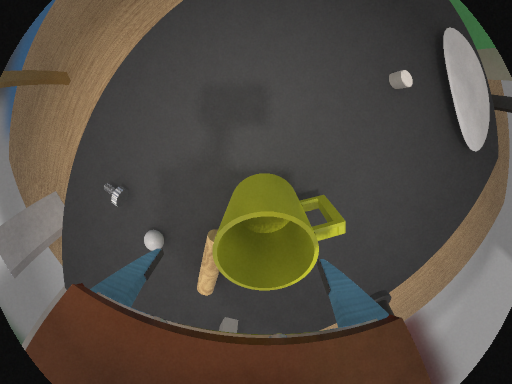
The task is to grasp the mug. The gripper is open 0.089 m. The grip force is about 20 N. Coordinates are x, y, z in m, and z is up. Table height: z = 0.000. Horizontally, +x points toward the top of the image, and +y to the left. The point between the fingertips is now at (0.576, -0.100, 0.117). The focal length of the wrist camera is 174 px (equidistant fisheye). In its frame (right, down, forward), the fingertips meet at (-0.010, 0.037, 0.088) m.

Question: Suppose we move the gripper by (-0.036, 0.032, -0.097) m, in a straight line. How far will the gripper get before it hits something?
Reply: About 0.082 m

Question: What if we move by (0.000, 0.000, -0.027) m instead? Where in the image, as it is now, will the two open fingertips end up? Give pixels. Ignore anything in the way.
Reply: (180, 227) and (307, 234)

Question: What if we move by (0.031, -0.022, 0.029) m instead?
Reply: (155, 241) and (398, 245)

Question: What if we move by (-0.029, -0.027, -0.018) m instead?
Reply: (219, 269) and (337, 270)

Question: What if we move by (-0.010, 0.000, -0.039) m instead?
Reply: (188, 230) and (301, 236)

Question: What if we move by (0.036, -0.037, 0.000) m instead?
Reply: (214, 195) and (389, 201)

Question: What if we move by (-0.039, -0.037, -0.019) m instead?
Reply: (232, 277) and (343, 275)

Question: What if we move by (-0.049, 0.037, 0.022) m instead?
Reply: (133, 309) and (251, 335)
